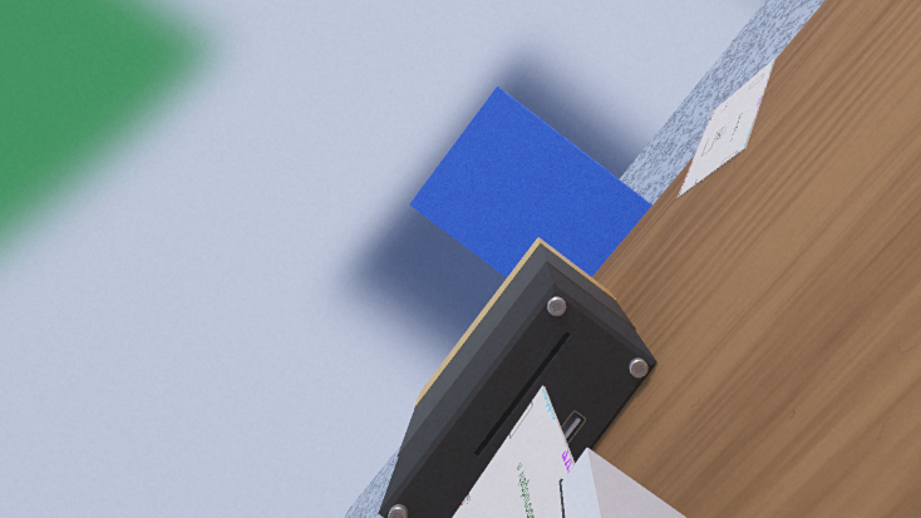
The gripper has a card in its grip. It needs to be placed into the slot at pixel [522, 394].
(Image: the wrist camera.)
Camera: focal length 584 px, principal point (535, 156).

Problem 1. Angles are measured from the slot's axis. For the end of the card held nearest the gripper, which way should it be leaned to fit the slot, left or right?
left
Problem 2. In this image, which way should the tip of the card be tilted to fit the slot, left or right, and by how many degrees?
Right, 5 degrees
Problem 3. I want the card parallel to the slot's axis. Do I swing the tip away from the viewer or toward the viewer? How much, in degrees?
1 degree toward
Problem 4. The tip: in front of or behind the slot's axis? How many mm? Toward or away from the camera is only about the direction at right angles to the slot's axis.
4.8 mm behind
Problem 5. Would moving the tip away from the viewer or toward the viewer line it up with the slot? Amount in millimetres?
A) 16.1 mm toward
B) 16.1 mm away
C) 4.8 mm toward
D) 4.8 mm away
C
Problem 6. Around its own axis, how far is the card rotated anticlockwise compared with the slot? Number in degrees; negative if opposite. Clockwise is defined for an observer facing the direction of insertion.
2
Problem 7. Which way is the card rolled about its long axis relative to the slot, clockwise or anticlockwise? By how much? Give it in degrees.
2 degrees anticlockwise
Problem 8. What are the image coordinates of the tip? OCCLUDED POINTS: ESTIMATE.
(491, 462)
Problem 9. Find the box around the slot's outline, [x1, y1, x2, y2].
[474, 332, 570, 456]
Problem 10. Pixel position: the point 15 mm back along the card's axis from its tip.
(494, 491)
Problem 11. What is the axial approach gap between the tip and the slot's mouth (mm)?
36.8
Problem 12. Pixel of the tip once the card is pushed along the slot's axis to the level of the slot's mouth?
(494, 408)
